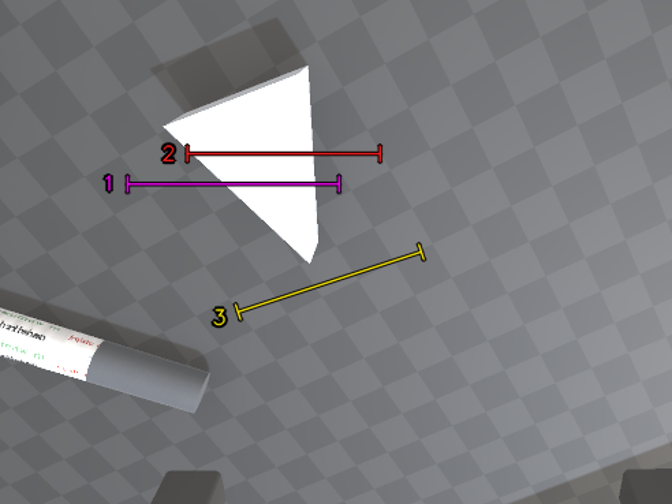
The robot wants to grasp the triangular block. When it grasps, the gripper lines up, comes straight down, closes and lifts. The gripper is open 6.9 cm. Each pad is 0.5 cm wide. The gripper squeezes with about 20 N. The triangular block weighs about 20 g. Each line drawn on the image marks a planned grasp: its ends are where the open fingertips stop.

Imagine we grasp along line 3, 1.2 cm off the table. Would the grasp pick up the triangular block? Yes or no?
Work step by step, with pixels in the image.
Open fingertips: (238, 311) and (421, 251)
Way in: clear.
Between the pads: nothing. They close 0.9 cm to the side of it.
Answer: No
